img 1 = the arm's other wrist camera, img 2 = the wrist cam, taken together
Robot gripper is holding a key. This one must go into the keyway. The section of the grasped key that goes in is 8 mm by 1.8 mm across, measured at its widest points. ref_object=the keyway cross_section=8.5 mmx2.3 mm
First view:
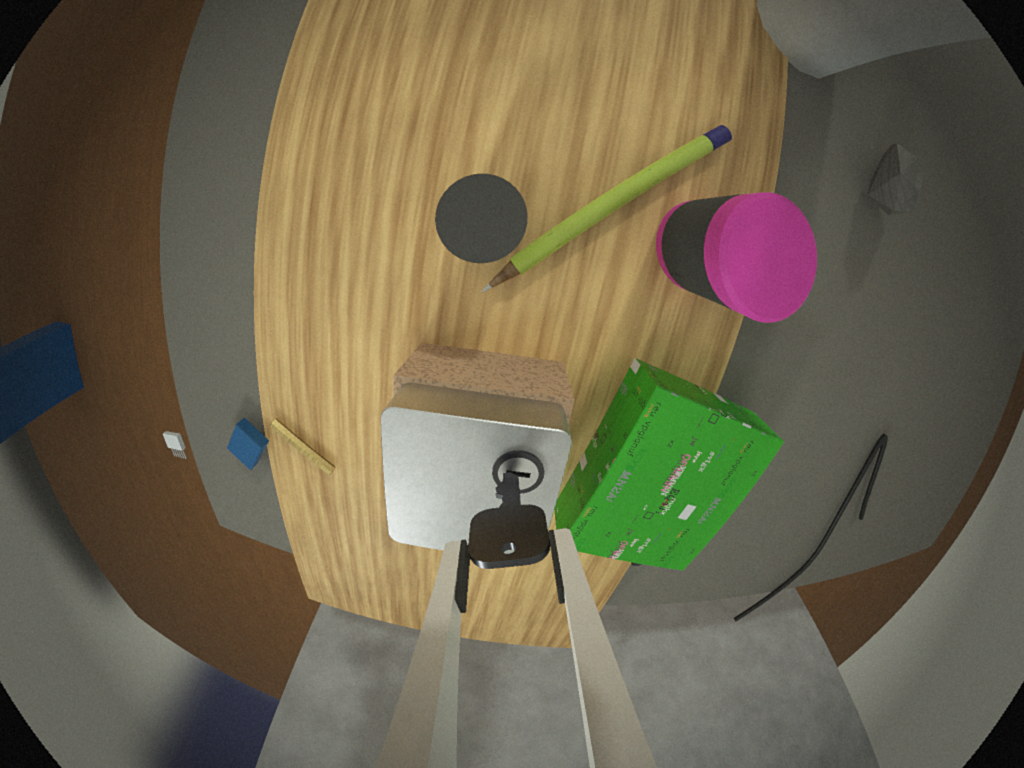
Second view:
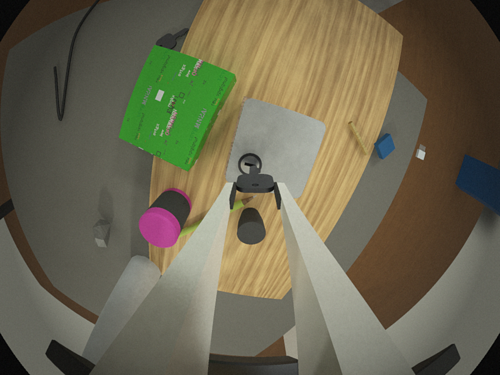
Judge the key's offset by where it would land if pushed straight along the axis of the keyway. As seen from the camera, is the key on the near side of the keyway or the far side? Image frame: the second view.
far
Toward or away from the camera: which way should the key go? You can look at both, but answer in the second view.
Toward the camera
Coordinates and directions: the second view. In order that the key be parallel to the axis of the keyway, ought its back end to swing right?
yes
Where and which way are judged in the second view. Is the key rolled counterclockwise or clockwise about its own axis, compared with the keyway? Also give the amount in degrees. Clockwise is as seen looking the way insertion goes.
counterclockwise, 16 degrees
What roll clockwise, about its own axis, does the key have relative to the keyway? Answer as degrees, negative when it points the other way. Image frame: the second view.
-16
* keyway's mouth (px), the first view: [518, 474]
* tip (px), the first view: [506, 474]
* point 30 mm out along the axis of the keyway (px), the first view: [516, 537]
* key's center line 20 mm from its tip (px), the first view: [507, 512]
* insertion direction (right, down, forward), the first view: [0.03, -0.39, 0.92]
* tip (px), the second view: [255, 166]
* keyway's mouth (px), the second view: [250, 165]
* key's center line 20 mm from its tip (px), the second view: [255, 176]
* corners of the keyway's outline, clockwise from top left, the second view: [244, 162], [255, 165], [255, 167], [244, 165]
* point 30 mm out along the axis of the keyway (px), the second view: [251, 179]
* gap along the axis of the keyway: 1.2 mm
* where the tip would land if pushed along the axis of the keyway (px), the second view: [255, 166]
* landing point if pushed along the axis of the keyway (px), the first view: [506, 472]
